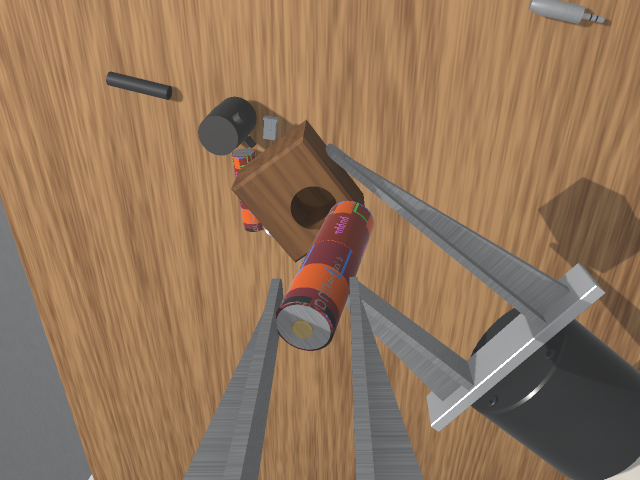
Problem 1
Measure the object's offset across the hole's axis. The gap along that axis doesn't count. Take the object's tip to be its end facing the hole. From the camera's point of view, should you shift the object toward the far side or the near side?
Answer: The near side

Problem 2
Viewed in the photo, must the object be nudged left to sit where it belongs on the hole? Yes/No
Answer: Yes

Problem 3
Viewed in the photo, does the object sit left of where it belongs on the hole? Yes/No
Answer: No

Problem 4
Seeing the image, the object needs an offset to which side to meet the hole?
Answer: The left

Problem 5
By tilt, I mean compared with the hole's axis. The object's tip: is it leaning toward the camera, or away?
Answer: toward

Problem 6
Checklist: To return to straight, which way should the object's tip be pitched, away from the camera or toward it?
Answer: The tip should be pitched 5° away from the camera.

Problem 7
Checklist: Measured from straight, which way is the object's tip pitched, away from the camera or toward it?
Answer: The tip is pitched 5° toward the camera.

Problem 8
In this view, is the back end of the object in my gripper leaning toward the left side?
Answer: Yes

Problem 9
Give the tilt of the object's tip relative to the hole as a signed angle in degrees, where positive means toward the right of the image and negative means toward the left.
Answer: +13°

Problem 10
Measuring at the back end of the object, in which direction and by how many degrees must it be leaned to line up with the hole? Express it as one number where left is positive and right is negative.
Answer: -13°
